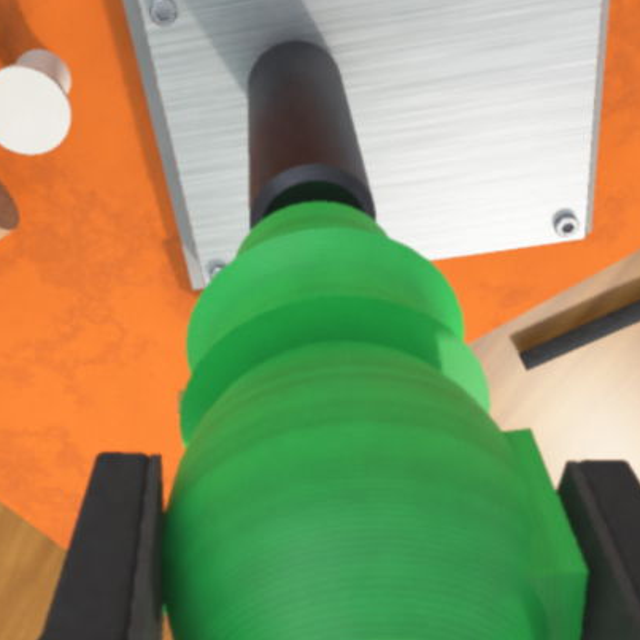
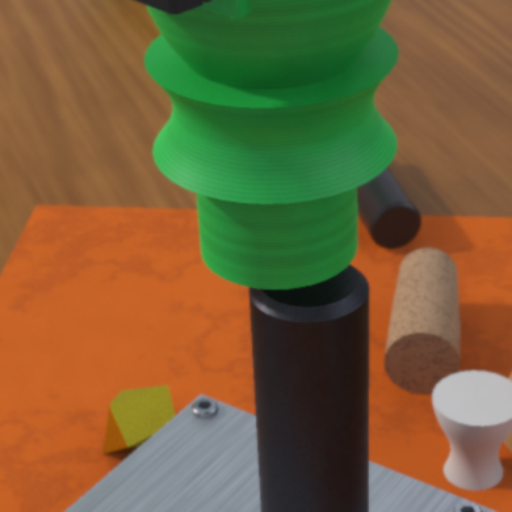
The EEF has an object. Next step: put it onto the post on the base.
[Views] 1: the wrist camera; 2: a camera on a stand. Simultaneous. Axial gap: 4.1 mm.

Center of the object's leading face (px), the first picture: (314, 275)
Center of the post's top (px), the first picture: (313, 228)
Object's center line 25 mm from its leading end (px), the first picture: (325, 362)
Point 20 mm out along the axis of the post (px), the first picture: (321, 290)
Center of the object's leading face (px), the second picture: (279, 248)
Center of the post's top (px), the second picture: (308, 279)
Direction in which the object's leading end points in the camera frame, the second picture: [0.02, 0.83, 0.56]
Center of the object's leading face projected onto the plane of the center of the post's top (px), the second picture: (279, 266)
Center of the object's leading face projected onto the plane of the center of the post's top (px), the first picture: (313, 262)

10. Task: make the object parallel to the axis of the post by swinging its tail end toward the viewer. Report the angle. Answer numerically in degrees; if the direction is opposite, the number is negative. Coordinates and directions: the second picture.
0.0

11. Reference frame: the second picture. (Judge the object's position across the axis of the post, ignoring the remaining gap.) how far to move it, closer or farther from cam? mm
closer, 4.7 mm

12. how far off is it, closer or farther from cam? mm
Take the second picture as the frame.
farther, 4.7 mm

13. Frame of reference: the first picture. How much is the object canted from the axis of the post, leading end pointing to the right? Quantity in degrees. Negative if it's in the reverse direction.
0.0

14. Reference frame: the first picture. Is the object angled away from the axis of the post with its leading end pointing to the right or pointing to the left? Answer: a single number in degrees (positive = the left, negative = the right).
0.0

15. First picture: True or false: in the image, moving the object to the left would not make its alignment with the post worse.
False

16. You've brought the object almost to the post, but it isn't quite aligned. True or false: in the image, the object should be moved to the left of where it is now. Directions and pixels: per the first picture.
False
